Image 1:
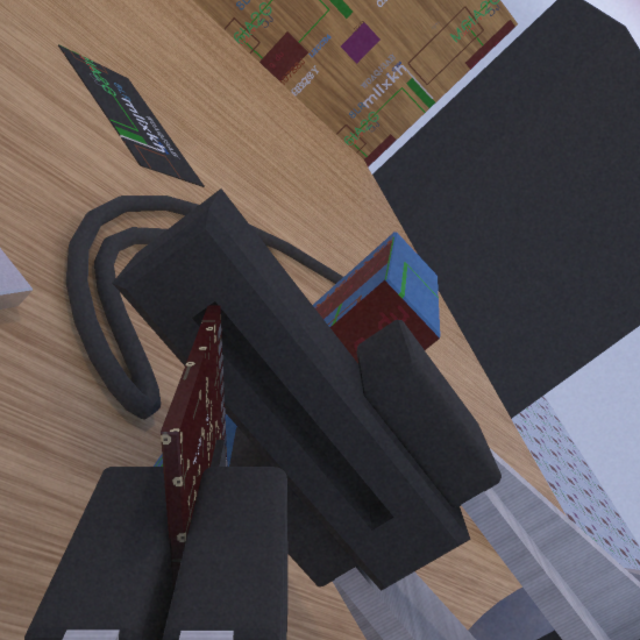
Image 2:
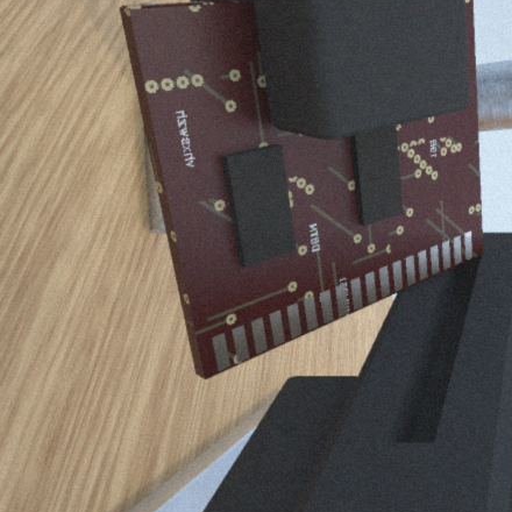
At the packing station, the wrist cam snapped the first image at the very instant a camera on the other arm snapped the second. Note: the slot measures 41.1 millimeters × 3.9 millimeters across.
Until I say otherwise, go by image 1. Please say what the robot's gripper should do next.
Roll the gripped PCB 37° counterclockwise, as seen from its rear end. Shift the gripped PCB 10.4 mm right and 3.6 mm towards the camera. Then slide it straight in.

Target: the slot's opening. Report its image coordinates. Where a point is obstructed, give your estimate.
[298, 423]

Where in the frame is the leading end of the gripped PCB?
[220, 437]

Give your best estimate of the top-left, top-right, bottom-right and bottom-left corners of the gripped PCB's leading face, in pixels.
[208, 305], [220, 305], [231, 552], [220, 552]

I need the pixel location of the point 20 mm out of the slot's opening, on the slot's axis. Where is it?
[296, 508]

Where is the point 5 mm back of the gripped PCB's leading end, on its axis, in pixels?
[216, 456]

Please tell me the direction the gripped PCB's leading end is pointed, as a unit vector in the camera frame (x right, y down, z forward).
[0.01, -0.37, 0.93]

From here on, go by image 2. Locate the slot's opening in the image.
[445, 325]

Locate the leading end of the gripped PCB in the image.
[363, 305]

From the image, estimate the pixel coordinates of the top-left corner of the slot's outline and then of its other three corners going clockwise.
[453, 253], [482, 253], [434, 442], [386, 442]

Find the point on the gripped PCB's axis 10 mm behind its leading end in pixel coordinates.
[355, 222]

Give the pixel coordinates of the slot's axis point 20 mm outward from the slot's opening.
[434, 144]

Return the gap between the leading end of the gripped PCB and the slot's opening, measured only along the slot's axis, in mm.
0.2

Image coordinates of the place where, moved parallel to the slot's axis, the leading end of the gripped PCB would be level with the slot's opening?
[364, 306]

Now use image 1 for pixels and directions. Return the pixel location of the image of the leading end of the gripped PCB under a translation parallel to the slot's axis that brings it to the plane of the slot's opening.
[220, 437]

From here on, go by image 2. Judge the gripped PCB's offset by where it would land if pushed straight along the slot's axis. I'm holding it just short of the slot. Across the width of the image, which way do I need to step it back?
To the right.
